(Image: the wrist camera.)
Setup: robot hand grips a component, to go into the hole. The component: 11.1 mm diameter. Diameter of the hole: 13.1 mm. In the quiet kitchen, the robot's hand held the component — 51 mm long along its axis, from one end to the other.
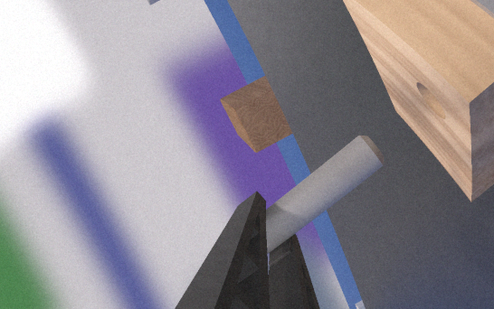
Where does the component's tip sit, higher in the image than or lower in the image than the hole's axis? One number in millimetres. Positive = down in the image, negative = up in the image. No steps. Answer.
0.3

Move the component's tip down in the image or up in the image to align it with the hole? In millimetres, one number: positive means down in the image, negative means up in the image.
-0.3

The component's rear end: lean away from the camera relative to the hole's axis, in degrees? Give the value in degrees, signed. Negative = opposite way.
0
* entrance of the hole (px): (431, 100)
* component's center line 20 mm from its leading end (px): (322, 189)
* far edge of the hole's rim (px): (427, 103)
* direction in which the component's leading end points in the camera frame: [0.73, -0.60, -0.33]
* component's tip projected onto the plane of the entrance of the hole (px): (431, 101)
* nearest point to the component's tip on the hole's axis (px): (375, 145)
